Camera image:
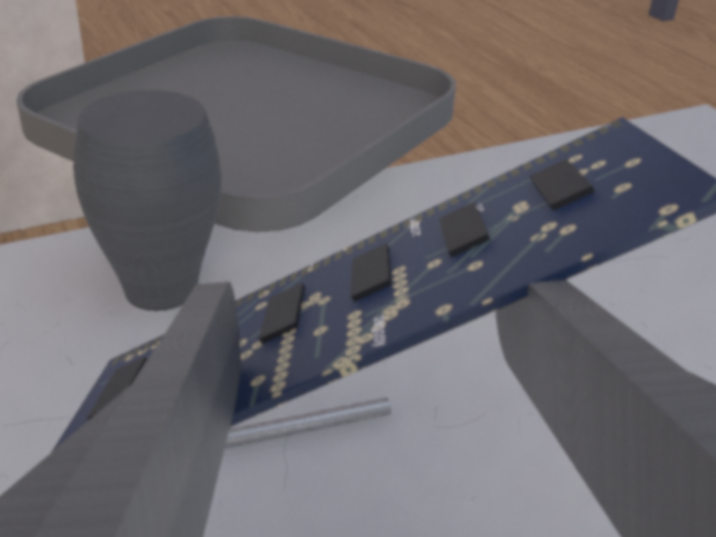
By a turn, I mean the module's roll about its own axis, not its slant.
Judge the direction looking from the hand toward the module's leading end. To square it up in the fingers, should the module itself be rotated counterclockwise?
No

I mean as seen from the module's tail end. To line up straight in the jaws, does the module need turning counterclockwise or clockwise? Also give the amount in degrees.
Clockwise, 23 deg

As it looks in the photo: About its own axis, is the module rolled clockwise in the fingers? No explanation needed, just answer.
No

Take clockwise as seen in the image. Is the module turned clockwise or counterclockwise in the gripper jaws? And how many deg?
Counterclockwise, 23 deg
